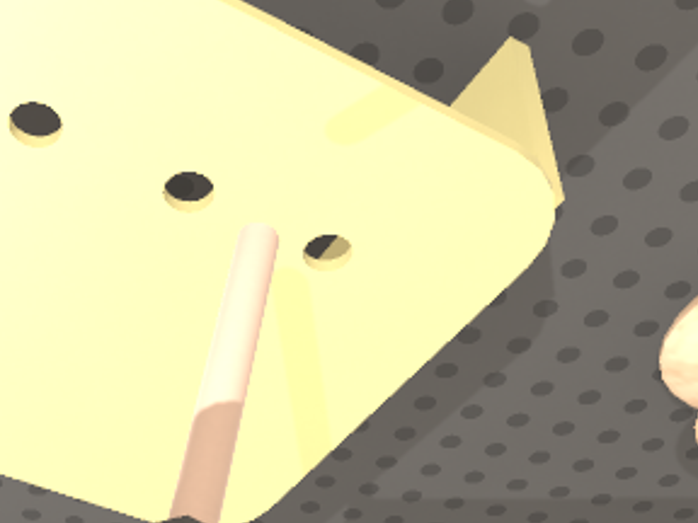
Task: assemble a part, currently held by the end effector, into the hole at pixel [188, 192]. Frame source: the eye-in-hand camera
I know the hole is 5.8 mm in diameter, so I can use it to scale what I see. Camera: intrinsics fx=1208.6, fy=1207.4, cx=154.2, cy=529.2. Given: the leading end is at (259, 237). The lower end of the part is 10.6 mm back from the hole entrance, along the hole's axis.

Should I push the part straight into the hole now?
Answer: No. Tilt the part's back end 9° to the right and 4° away from the viewer, pivoting on its leading end. Move the part 8 mm to the left and 3 mm away from the viewer. Then push it straight in.
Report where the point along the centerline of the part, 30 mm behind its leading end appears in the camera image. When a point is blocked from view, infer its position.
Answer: (210, 448)
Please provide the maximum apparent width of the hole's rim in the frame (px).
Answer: 52 px
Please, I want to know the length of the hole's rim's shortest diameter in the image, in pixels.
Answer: 41 px
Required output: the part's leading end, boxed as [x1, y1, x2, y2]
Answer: [238, 219, 280, 253]
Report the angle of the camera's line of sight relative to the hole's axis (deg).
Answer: 40°
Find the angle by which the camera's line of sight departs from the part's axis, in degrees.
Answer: 39°
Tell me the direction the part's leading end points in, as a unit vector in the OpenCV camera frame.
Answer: [0.20, -0.78, 0.60]
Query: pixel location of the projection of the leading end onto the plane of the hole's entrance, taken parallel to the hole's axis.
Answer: (257, 170)
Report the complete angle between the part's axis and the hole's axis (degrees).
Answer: 10°
